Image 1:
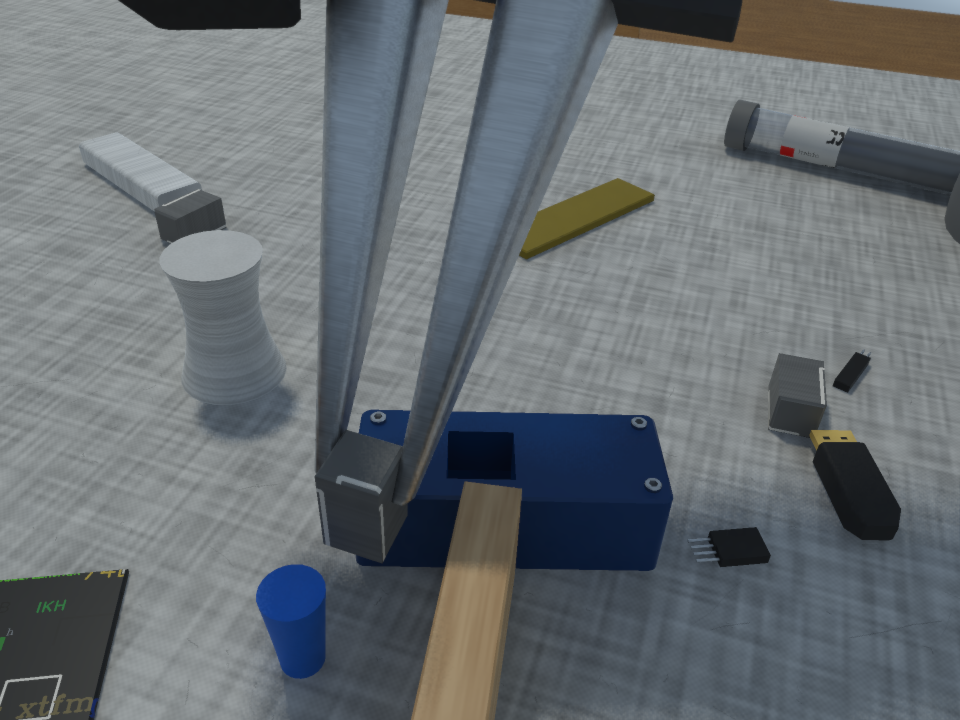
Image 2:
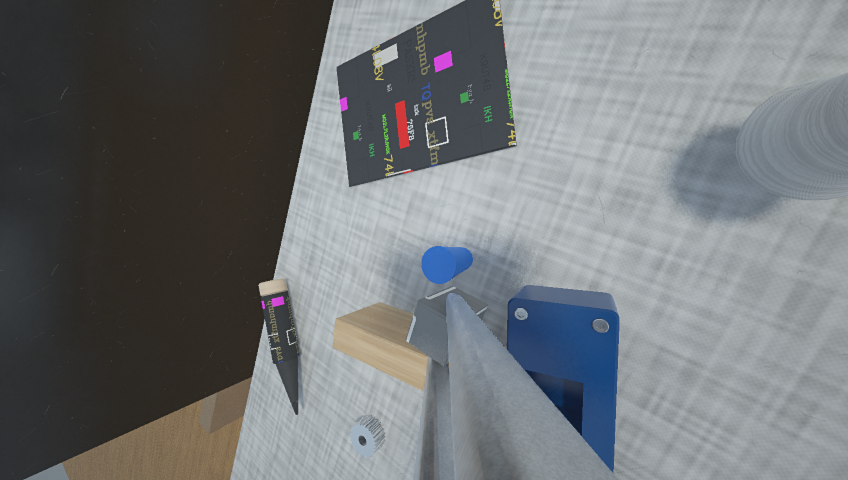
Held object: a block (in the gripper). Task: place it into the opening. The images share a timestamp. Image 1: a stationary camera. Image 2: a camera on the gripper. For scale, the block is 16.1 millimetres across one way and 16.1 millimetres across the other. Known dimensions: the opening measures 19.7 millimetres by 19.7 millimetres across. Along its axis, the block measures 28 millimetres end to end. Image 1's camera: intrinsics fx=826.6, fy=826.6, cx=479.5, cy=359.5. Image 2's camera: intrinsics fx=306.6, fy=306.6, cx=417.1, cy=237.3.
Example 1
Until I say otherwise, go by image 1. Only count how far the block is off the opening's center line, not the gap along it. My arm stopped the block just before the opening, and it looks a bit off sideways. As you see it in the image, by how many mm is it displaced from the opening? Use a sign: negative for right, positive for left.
+31.6 mm
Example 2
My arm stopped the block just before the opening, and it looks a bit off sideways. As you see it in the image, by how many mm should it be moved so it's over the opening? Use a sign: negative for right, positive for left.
-31.6 mm
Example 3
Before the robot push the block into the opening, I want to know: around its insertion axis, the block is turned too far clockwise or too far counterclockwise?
Too far clockwise
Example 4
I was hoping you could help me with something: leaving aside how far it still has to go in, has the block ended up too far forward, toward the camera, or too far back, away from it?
forward
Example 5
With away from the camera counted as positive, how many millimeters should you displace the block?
31.3 mm
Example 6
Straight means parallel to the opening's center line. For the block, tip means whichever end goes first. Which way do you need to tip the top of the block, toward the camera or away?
away
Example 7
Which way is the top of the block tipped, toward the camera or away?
toward
